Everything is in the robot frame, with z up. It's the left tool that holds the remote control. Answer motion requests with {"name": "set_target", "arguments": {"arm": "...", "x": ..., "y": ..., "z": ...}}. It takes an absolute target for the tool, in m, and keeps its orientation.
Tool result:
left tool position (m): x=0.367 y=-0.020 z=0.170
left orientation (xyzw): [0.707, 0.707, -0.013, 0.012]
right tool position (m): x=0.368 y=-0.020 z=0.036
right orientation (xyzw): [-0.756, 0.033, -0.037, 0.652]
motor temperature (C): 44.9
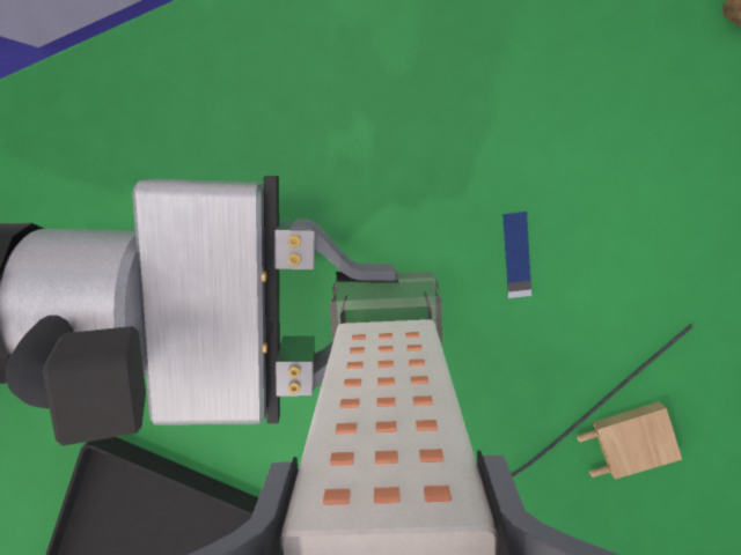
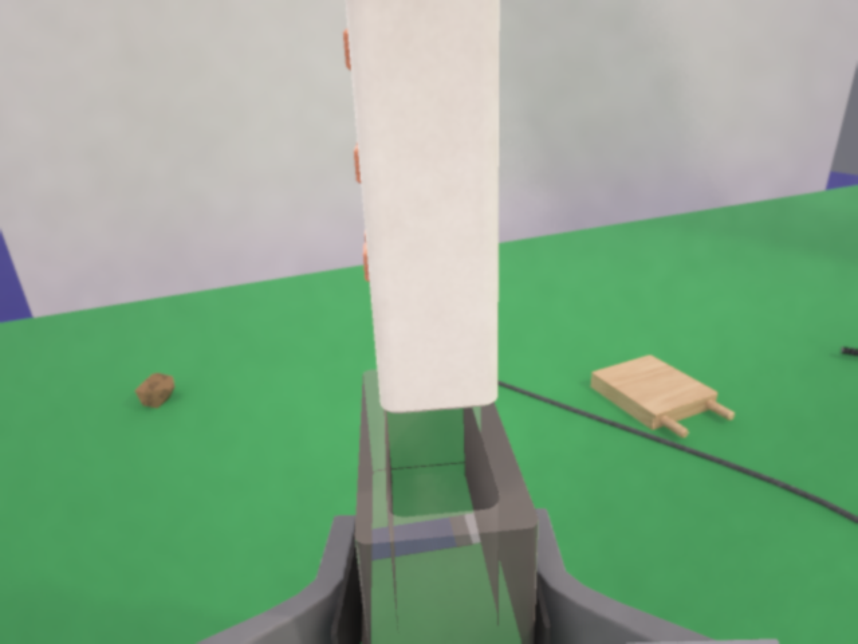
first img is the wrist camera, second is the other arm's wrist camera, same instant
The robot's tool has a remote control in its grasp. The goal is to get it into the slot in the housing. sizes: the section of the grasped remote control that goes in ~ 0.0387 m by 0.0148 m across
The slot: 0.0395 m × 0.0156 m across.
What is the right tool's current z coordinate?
0.036 m
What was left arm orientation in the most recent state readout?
[0.707, 0.707, -0.013, 0.012]
